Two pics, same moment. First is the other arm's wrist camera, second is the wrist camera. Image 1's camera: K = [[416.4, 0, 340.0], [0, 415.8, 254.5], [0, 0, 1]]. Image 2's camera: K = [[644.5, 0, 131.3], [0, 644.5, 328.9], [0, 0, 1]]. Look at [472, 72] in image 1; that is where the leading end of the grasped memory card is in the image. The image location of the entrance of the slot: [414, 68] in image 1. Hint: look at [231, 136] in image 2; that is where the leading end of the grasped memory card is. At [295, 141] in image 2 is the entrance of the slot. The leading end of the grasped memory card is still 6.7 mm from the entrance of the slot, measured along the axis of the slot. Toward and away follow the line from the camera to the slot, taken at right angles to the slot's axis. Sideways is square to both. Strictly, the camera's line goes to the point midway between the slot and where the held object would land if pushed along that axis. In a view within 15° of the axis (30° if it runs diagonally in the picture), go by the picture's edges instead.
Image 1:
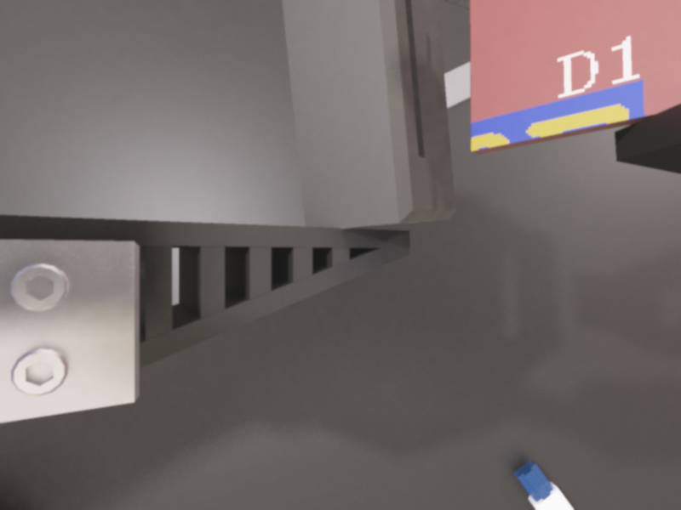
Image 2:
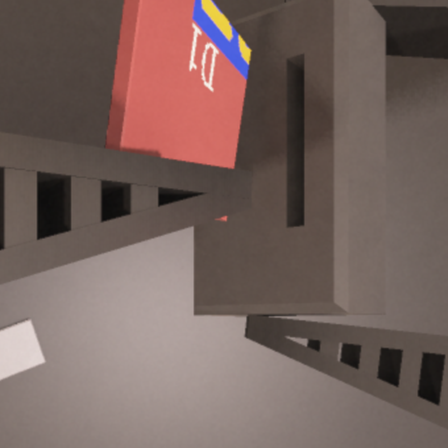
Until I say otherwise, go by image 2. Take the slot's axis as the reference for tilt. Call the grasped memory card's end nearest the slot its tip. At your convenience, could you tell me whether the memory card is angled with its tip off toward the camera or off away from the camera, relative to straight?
Away
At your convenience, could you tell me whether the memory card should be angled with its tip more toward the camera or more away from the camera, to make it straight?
Toward
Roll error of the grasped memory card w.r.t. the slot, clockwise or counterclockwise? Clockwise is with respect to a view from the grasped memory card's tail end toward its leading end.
Clockwise
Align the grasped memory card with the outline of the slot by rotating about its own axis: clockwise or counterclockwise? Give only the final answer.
Counterclockwise
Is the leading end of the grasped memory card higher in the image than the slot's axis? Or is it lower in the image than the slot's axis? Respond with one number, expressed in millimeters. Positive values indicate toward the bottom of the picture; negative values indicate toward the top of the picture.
3
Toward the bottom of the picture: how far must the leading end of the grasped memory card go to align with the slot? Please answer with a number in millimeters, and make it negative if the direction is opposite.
-3
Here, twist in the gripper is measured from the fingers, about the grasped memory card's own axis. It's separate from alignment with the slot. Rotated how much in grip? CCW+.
-8°
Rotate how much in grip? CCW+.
+8°
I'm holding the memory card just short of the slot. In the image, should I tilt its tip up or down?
Up
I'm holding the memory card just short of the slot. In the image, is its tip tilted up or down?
Down
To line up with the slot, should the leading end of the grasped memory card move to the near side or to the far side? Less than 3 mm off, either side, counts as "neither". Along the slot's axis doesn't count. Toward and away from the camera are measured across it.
Near side
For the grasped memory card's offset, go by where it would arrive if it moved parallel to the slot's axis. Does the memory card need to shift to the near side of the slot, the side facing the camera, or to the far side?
near
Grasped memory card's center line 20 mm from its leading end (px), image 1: [640, 15]
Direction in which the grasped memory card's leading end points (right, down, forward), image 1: [-0.74, 0.03, 0.67]
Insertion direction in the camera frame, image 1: [-0.87, 0.06, 0.49]
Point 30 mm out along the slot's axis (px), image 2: [169, 80]
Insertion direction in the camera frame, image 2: [0.65, 0.00, 0.76]
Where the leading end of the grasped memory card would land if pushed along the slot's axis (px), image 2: [255, 146]
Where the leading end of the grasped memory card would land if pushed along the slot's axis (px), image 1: [428, 83]
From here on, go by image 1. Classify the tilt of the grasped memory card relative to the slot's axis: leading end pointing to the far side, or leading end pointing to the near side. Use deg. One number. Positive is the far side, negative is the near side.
12
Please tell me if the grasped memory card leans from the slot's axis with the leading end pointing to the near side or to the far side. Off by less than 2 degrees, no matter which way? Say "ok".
Far side
